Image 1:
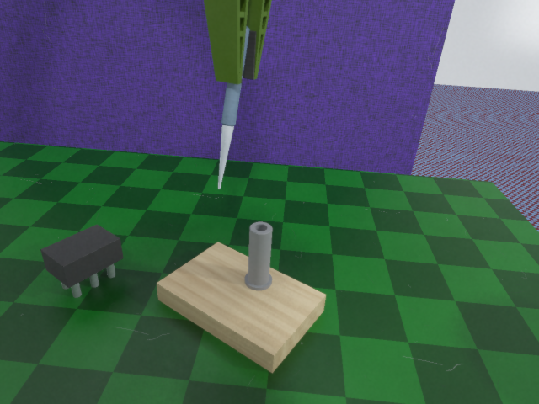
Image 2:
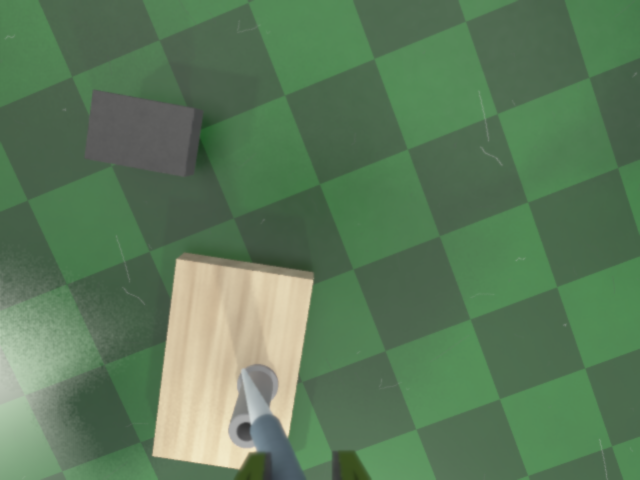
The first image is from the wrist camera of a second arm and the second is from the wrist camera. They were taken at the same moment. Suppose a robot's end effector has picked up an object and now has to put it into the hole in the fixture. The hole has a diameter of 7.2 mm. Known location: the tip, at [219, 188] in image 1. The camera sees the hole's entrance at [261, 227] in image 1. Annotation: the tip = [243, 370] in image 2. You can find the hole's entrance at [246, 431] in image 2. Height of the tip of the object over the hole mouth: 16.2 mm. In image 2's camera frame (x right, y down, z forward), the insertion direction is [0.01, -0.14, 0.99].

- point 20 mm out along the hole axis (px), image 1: [262, 196]
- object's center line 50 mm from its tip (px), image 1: [231, 100]
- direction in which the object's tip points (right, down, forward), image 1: [-0.17, 0.95, 0.26]
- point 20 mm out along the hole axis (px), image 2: [238, 464]
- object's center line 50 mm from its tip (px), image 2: [276, 456]
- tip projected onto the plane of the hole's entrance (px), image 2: [249, 351]
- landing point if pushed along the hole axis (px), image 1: [219, 212]
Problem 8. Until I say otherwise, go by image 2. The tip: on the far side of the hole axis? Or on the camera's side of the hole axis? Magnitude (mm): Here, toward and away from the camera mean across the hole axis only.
camera's side, 28.2 mm
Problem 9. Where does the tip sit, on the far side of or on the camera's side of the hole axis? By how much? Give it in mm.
camera's side, 28.2 mm
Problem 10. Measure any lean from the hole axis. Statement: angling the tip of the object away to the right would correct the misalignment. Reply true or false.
true
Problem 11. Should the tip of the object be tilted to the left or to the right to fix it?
The tip should be tilted to the right.
